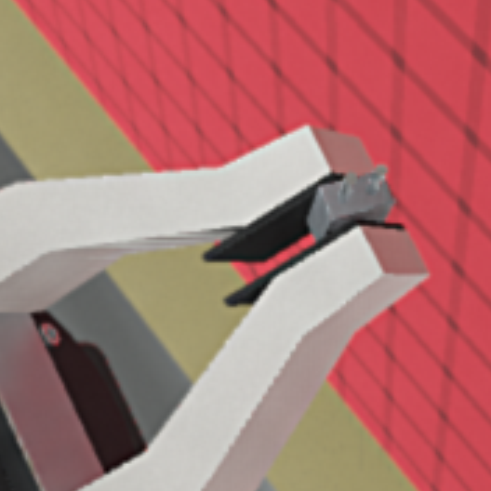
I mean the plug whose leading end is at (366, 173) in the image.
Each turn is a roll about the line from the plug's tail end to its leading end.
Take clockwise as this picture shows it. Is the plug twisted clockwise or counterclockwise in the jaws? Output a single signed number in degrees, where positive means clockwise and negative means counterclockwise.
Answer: 7
